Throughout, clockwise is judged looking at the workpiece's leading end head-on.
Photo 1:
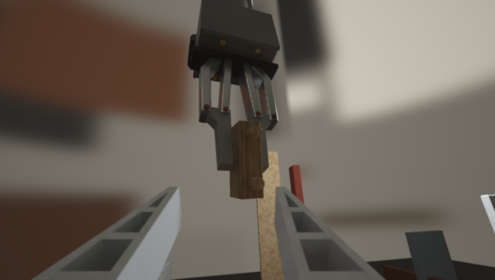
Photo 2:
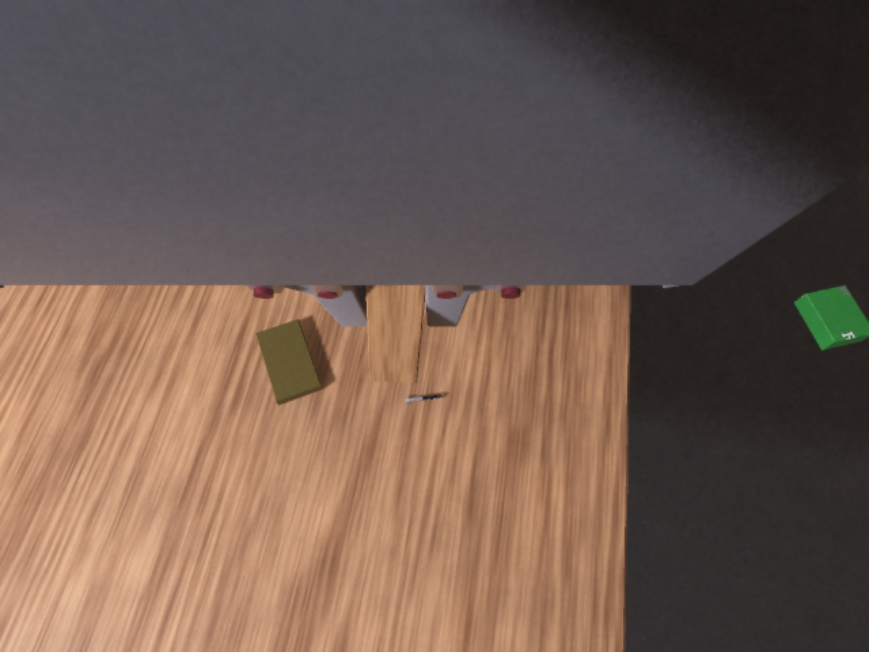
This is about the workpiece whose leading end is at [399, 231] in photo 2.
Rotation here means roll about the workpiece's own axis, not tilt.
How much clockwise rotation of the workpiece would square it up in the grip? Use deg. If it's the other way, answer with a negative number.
4

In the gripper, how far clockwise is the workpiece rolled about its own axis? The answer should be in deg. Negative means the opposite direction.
-4

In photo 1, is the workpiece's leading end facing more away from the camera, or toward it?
Toward
